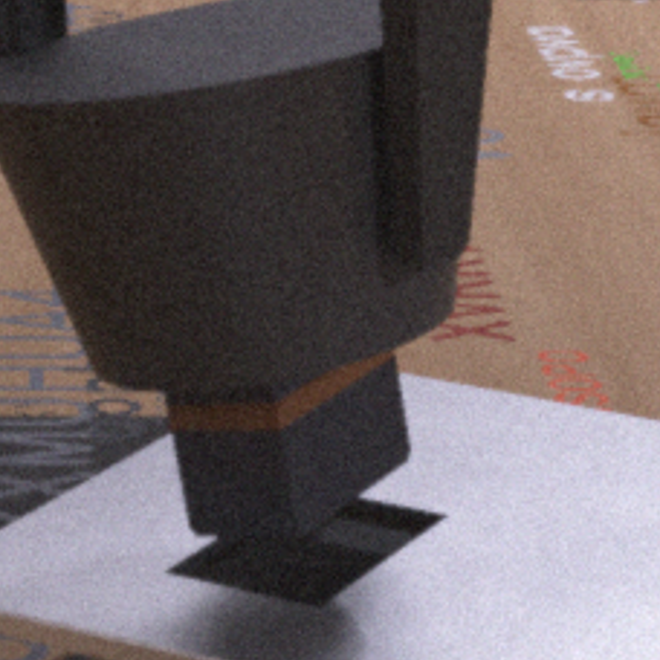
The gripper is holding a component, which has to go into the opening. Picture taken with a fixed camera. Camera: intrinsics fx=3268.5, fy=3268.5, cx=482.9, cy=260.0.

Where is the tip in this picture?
(304,498)

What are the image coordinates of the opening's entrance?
(309,543)

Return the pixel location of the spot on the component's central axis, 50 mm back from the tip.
(226,57)

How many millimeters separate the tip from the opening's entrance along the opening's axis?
6 mm

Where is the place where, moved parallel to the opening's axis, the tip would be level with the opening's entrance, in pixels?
(303,549)

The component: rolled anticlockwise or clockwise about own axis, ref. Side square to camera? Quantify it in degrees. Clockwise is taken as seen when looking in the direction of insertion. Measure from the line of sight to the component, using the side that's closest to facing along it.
Clockwise, 32.6°

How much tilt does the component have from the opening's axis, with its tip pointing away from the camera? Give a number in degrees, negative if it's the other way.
-3.4

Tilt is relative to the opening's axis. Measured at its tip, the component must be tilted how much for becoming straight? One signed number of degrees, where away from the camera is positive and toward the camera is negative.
+3.4°

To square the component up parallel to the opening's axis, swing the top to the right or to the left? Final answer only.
Right

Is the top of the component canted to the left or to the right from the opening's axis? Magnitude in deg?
Left, 11.0°

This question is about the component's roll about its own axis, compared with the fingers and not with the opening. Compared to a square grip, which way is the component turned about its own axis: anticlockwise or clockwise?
Anticlockwise

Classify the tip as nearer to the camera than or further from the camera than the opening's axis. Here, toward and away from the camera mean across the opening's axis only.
Nearer
